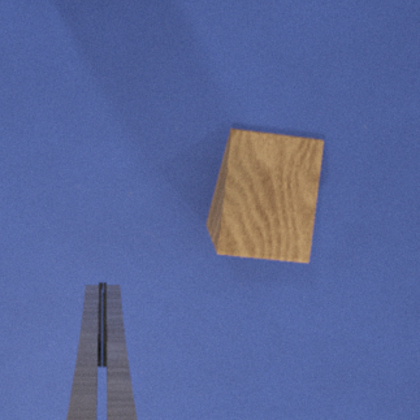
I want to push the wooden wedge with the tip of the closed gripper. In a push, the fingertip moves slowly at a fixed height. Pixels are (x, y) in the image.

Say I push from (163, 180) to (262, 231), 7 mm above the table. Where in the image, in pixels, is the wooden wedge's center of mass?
(262, 205)

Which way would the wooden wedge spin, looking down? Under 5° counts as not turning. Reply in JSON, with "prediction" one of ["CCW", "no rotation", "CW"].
{"prediction": "CCW"}
